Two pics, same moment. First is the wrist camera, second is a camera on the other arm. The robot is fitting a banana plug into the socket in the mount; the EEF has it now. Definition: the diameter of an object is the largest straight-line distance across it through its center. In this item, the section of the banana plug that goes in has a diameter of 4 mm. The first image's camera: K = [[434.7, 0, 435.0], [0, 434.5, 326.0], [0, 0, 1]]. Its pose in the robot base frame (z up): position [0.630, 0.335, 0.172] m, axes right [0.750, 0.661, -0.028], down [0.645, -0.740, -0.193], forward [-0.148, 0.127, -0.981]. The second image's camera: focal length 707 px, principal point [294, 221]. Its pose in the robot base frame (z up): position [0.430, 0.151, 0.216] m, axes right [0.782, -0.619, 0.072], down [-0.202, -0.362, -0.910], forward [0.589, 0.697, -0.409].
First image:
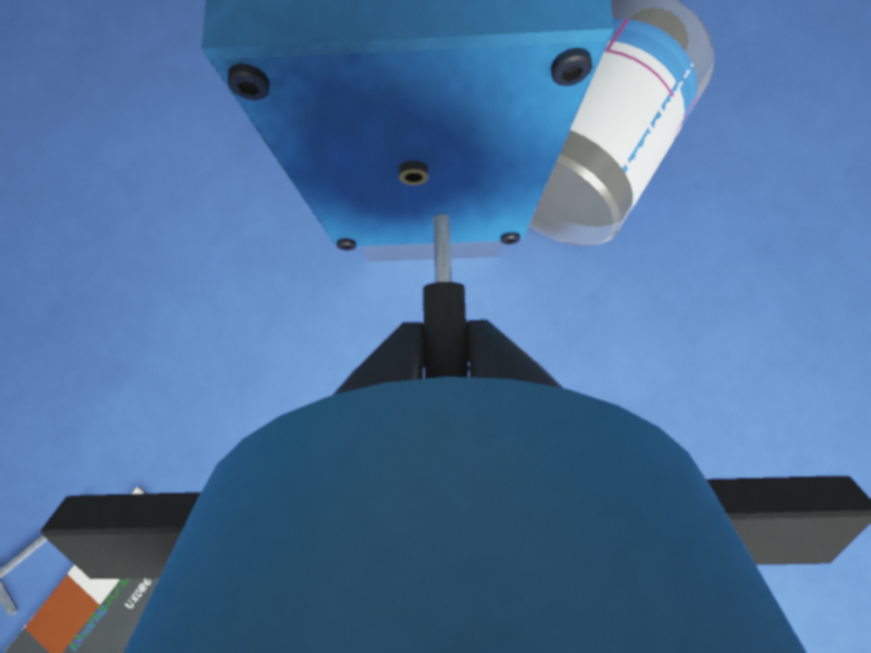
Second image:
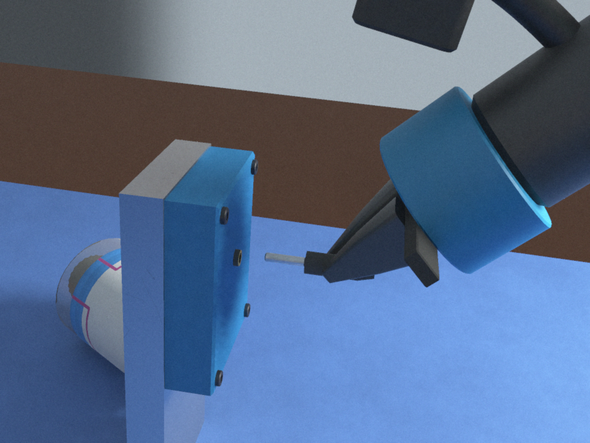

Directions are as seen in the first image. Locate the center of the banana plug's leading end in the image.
[441, 215]
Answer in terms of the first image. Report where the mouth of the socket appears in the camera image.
[413, 177]
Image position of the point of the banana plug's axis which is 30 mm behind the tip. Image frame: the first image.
[445, 338]
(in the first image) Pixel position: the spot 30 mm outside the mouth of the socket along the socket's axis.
[416, 296]
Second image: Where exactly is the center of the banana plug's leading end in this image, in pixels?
[265, 256]
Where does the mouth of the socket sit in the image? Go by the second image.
[240, 258]
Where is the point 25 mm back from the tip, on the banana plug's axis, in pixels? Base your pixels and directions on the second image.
[321, 264]
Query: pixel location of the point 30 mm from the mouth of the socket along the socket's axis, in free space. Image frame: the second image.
[308, 267]
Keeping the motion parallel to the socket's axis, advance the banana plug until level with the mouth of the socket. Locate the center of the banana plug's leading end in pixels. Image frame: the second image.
[243, 253]
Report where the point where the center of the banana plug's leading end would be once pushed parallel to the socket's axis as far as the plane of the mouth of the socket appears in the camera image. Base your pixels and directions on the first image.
[439, 178]
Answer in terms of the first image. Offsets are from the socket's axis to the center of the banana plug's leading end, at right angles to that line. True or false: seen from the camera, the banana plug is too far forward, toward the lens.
False
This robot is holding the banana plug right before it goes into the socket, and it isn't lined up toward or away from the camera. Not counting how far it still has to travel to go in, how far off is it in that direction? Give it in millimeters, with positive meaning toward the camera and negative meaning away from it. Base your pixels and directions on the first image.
-1 mm
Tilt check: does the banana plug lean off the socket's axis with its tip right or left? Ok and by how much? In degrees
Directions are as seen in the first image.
0.0°
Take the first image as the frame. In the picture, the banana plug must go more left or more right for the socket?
More left
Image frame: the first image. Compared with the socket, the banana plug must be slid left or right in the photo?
Left
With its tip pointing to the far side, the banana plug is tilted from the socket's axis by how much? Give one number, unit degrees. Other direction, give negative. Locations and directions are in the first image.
0.0
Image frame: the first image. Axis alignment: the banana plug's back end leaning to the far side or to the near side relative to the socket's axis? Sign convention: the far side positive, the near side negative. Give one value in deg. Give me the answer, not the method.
0.0
